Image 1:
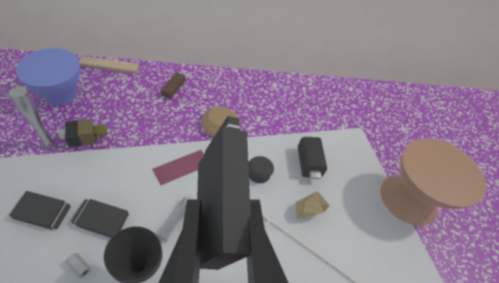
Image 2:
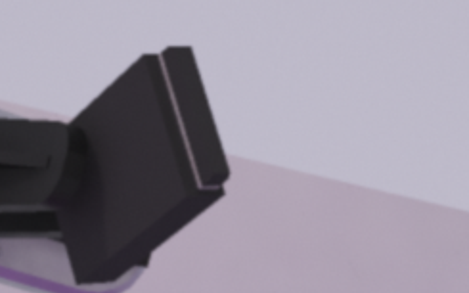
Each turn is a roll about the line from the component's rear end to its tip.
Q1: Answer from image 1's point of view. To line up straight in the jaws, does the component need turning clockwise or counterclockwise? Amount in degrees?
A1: Counterclockwise, 20.4°
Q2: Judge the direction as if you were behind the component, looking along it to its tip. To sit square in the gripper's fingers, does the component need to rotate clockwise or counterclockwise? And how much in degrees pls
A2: Counterclockwise, 20.4°
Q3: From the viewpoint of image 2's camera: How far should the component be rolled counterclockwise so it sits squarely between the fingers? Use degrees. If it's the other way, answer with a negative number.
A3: -20.4
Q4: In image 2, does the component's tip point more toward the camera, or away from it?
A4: Toward
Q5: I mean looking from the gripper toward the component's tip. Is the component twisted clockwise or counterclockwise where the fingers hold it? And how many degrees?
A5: Clockwise, 20.4°
